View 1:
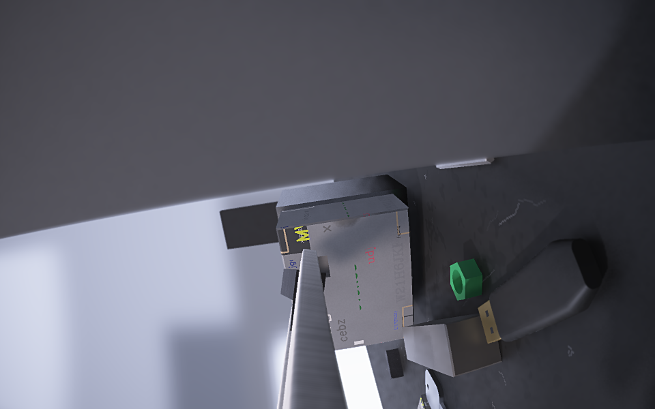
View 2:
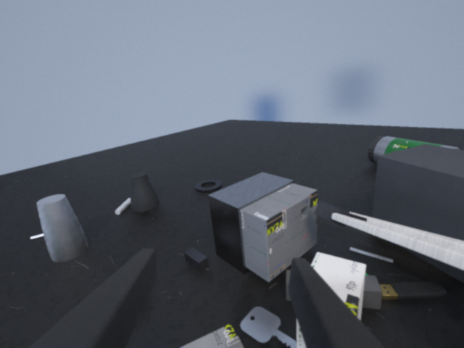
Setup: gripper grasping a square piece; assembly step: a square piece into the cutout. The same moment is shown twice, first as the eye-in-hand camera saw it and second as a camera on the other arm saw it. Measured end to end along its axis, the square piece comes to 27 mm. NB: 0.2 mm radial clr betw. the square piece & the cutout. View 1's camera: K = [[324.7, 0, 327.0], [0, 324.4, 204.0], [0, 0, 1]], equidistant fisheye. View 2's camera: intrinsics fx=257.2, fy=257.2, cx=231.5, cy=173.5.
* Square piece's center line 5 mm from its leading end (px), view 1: [296, 283]

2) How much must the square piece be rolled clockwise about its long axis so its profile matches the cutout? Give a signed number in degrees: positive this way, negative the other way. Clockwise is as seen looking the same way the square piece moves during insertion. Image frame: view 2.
-20
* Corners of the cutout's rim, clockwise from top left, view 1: [302, 259], [327, 255], [330, 276], [306, 280]
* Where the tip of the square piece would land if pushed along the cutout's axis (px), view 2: [304, 203]

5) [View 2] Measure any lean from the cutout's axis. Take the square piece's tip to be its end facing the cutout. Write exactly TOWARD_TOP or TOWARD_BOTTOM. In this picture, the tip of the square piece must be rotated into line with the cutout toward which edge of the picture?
TOWARD_BOTTOM

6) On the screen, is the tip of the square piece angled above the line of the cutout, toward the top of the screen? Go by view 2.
Yes
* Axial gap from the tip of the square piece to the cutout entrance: 13 mm
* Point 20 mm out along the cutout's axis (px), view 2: [323, 219]
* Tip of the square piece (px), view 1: [294, 282]
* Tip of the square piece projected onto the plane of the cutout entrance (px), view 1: [295, 270]

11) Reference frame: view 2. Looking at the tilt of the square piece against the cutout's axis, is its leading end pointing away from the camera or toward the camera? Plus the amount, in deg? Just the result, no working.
29° toward

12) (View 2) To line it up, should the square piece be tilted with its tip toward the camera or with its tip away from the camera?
Tilt it 29° with its tip away from the camera.
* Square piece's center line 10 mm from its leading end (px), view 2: [327, 211]
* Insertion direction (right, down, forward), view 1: [-0.06, -0.25, 0.97]
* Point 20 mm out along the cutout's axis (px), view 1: [318, 288]
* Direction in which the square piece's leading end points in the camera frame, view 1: [-0.30, 0.18, 0.94]

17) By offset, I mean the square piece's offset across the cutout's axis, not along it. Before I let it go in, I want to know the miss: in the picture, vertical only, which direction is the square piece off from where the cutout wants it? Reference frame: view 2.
Up

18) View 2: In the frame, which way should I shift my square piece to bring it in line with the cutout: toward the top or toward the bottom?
bottom
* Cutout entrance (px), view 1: [316, 268]

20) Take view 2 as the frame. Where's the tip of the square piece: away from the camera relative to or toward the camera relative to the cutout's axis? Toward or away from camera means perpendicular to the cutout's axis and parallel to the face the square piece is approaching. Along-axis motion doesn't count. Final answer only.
Toward
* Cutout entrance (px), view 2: [304, 213]
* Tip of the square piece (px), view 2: [316, 207]

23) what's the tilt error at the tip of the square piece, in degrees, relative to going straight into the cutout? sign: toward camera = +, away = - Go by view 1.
-25°

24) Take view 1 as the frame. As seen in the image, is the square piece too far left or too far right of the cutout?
Too far left

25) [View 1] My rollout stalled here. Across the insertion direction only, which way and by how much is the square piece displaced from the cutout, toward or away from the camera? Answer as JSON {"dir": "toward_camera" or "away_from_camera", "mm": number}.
{"dir": "away_from_camera", "mm": 1}

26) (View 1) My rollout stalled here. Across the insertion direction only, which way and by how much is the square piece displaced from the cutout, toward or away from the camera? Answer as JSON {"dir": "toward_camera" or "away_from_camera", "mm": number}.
{"dir": "away_from_camera", "mm": 1}
